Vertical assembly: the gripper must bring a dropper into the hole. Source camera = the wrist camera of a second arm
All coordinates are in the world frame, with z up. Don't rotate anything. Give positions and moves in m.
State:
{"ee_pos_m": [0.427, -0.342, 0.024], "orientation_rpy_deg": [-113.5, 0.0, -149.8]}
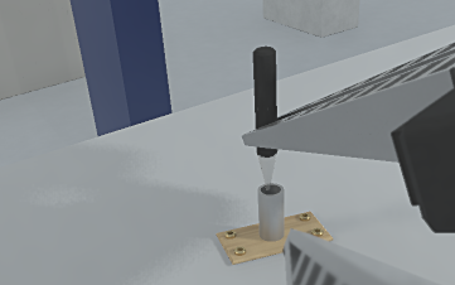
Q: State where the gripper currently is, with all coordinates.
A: [0.427, -0.342, 0.024]
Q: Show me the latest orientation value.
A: [-113.5, 0.0, -149.8]
